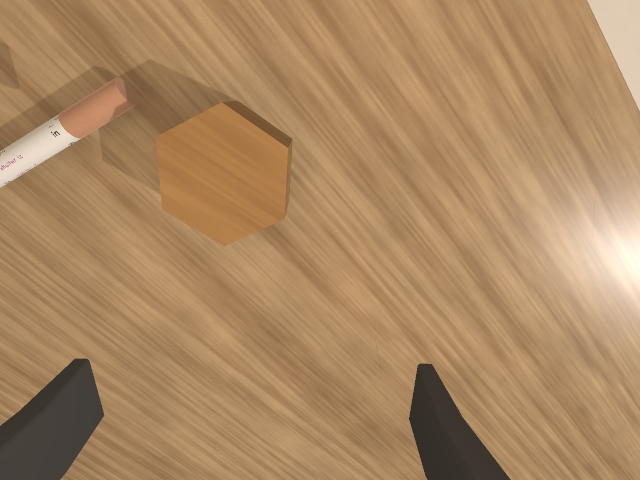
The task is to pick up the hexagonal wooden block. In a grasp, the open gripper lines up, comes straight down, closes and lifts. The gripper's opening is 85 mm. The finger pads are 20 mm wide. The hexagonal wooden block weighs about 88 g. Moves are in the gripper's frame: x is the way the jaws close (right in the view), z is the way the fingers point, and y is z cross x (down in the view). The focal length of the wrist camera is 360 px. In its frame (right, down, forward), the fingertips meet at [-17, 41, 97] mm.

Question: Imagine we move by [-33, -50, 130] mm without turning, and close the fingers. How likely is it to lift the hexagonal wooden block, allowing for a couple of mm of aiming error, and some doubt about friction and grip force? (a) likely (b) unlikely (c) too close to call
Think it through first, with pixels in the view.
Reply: Open fingertips: [151, 136] and [307, 140]
Their height above the table: 23 mm
Way in: clear.
The fingers overlap it by 14 mm from their tips.
Width at the pads: 67 mm
Once gripped, the pads press on it head-on.
Weight: about 88 g
Center of mass: [230, 172], 20 mm horizontally from the middle of where it's gripped
The pads can hold that.
Answer: a

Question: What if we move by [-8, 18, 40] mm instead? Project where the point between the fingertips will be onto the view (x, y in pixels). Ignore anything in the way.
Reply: [254, 347]

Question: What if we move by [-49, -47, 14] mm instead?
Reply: [63, 204]

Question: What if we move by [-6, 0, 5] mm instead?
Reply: [239, 377]

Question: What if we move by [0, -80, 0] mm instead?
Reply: [238, 60]
